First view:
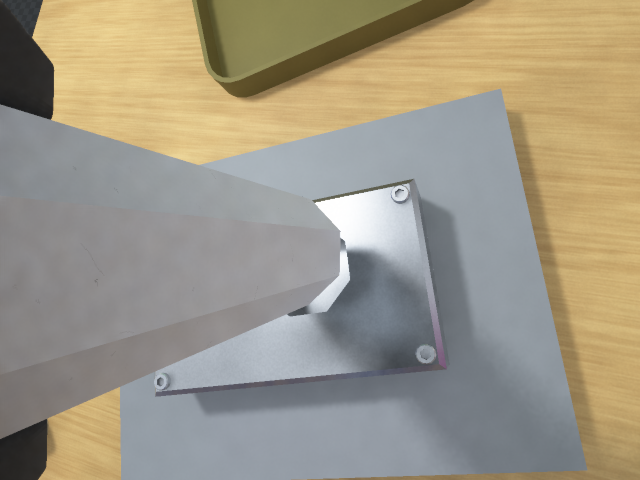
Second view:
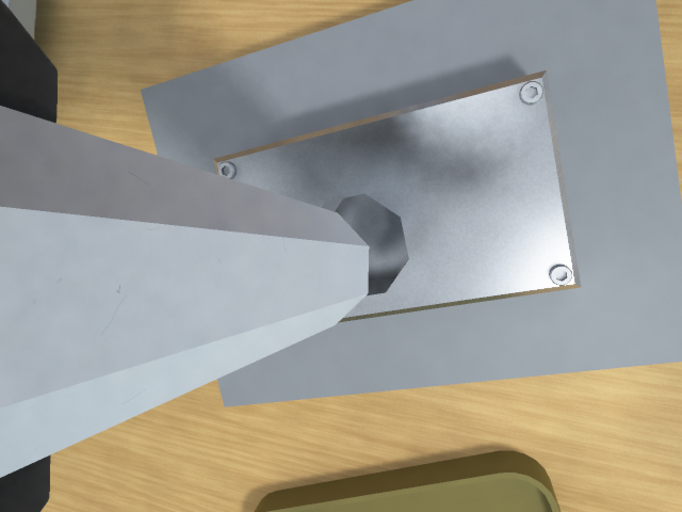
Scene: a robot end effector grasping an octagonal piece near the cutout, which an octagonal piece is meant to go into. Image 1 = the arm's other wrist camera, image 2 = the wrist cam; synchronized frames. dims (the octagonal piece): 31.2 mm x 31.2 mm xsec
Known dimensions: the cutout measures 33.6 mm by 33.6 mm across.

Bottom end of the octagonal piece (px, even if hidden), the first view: (291, 251)
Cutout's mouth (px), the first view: (303, 267)
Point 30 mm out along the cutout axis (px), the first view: (268, 255)
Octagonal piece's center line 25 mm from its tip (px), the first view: (257, 253)
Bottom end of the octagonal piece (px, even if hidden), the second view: (315, 268)
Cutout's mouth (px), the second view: (355, 247)
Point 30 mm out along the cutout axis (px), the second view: (331, 264)
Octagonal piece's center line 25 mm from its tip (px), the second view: (280, 270)
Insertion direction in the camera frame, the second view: [0.25, -0.18, 0.95]
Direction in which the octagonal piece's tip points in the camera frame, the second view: [0.28, 0.00, 0.96]
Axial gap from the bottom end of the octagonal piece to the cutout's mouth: 26.3 mm
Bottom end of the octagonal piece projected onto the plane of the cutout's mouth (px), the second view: (339, 252)
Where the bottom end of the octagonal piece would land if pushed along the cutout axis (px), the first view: (318, 263)
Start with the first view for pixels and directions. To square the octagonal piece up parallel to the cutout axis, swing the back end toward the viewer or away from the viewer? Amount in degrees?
Away, 5 degrees
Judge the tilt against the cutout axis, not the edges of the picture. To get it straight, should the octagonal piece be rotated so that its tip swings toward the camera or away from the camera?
Toward the camera
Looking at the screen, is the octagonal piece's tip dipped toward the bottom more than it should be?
No
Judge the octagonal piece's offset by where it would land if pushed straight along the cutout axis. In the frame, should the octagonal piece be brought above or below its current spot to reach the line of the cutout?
Below
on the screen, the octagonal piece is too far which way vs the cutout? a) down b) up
b
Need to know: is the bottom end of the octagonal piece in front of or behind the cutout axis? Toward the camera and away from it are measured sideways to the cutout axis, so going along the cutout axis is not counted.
In front
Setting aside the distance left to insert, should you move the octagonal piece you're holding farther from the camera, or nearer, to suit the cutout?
Farther
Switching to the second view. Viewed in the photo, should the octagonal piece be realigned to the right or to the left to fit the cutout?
Right
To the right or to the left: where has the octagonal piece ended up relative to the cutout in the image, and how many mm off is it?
To the left, 5.5 mm
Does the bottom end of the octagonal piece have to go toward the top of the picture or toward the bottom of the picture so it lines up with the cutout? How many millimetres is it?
Up, 2.0 mm
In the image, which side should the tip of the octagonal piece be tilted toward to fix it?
Left
